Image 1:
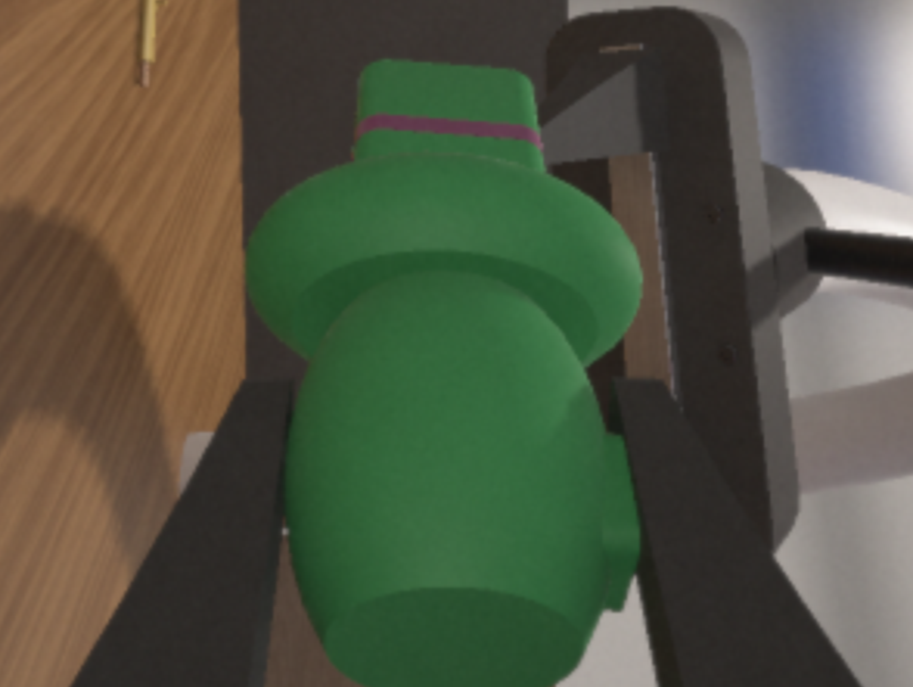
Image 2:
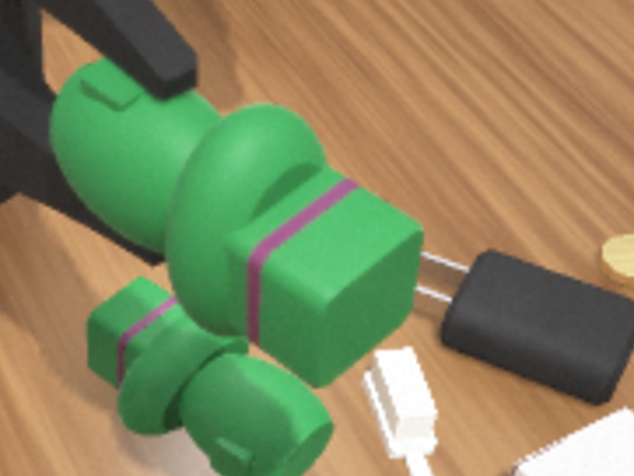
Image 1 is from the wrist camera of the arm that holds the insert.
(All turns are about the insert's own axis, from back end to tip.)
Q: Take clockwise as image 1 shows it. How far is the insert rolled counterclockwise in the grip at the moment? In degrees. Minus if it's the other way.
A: -5.5
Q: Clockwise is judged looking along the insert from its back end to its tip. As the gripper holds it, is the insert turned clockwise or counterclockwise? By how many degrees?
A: 5.5 degrees clockwise
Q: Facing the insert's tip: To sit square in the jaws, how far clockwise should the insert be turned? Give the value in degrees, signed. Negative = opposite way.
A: 5.5
